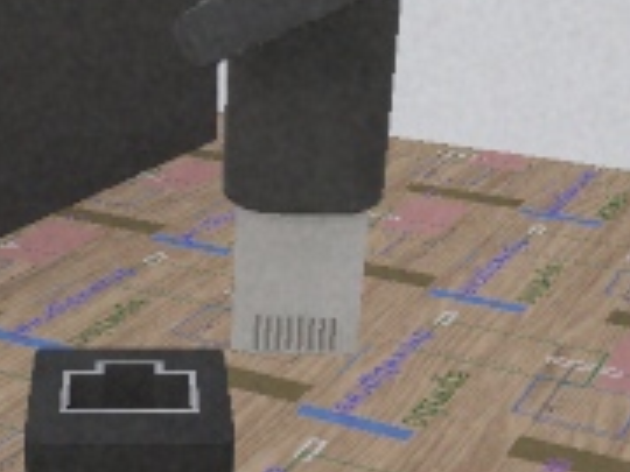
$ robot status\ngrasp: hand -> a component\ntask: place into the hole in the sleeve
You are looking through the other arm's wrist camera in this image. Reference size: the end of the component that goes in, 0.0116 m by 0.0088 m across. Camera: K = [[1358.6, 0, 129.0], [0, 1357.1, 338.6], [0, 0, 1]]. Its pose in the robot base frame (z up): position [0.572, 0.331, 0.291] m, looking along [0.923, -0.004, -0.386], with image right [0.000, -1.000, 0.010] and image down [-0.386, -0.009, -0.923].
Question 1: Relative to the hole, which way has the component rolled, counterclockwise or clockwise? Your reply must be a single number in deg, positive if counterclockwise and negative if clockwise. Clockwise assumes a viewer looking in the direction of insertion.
-5
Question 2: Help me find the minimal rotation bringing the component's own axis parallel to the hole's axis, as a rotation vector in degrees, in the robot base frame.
[0, 0, 0]
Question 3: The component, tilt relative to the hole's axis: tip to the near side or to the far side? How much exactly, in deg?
0°
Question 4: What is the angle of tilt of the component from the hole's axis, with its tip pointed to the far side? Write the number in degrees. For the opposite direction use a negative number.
0
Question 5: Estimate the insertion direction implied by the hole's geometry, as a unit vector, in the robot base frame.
[0.08, -0.01, -1.00]
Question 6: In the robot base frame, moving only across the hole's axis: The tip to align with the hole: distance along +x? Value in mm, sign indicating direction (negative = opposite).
0.3
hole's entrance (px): [129, 392]
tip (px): [292, 338]
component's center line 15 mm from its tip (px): [301, 191]
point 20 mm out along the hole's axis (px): [129, 201]
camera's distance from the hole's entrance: 13.3 cm
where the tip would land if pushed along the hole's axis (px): [289, 393]
